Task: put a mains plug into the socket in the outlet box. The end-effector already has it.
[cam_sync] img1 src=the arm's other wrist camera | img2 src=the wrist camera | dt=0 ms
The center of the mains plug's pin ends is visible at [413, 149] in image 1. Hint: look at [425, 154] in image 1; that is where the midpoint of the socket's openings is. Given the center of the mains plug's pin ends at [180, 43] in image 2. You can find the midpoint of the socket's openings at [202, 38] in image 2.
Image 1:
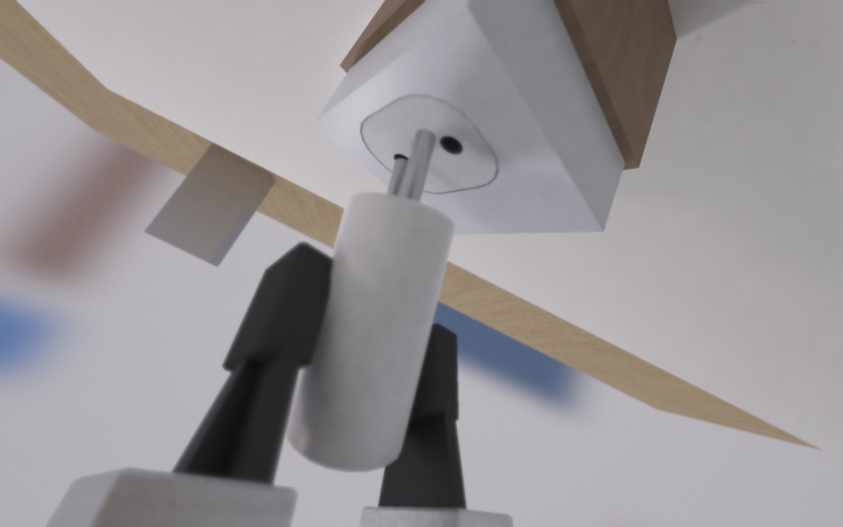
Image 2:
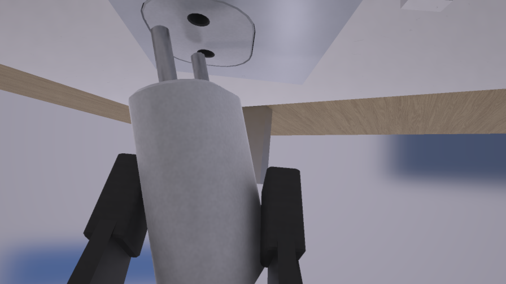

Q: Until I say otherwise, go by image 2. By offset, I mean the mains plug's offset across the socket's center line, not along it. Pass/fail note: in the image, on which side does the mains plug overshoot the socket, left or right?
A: Left

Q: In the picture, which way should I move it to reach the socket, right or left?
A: right

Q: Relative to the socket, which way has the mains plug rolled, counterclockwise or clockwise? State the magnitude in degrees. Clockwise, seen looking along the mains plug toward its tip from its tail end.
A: counterclockwise, 22°

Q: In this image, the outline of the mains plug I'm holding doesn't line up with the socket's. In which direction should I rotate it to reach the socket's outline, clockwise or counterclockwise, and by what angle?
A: Clockwise, 22°.

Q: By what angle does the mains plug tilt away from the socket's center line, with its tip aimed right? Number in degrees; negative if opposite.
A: -16

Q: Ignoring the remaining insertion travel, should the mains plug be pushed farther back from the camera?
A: Yes.

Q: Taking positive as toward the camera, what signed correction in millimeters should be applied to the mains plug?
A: -2.7 mm

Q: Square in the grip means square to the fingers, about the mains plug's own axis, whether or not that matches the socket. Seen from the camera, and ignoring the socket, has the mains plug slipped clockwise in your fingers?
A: No

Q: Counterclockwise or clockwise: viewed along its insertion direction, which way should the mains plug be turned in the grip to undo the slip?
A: It should be turned clockwise in the grip.
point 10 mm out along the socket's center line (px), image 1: [408, 185]
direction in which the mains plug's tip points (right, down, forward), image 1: [0.24, -0.97, 0.07]
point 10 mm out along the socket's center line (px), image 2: [198, 70]
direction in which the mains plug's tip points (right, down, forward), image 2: [-0.19, -0.98, 0.10]
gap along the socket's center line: 4.1 mm
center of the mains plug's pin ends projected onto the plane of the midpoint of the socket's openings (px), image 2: [182, 29]
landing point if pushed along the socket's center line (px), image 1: [421, 135]
